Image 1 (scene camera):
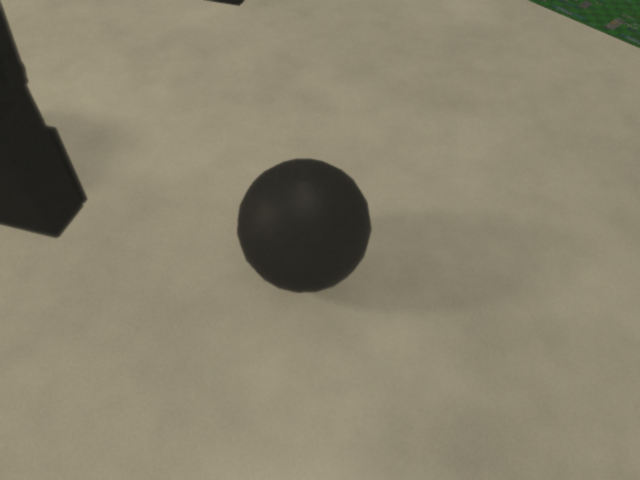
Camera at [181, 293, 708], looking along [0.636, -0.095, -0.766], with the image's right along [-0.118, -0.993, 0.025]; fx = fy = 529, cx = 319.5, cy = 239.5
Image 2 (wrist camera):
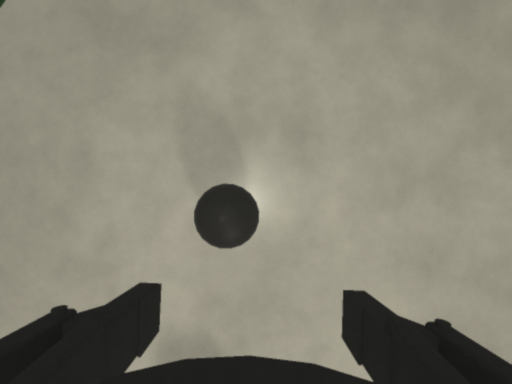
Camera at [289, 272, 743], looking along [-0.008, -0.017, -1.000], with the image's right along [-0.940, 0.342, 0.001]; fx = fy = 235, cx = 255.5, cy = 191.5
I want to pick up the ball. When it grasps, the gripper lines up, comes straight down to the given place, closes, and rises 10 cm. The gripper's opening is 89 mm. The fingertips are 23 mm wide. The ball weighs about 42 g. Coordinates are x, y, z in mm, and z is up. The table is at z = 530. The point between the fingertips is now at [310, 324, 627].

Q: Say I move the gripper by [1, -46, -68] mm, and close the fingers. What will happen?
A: It's held firmly, and lifts cleanly.

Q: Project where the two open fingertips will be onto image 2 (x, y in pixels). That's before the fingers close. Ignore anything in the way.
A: [174, 210] and [288, 214]

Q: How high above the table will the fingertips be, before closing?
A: 29 mm

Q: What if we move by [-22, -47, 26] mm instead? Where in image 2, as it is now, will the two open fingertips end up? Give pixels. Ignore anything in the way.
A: [147, 202] and [378, 210]

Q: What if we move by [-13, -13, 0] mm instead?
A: [176, 273] and [357, 280]

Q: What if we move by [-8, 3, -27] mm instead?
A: [192, 286] and [339, 291]
